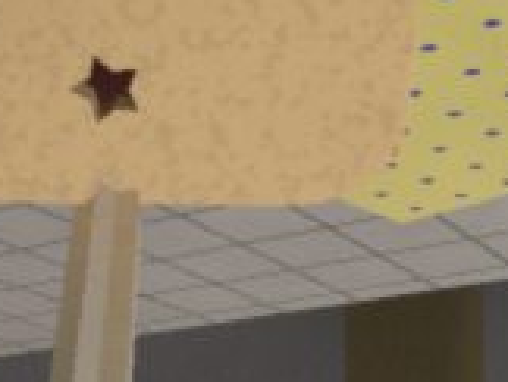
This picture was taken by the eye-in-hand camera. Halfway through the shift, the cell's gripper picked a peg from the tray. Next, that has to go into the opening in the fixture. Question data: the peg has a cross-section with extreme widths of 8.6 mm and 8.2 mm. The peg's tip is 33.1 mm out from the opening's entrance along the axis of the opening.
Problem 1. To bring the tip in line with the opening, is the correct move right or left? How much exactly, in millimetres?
4 mm left
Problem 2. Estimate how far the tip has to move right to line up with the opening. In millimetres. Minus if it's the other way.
-4
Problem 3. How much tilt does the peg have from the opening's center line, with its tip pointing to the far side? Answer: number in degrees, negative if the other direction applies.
-2
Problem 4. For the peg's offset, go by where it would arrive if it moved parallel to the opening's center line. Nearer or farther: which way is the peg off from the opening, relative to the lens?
Nearer
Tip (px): (111,207)
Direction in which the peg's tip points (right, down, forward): [0.00, -0.66, 0.75]
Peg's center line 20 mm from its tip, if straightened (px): (93,301)
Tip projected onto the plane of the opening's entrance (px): (133,87)
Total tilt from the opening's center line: 3°
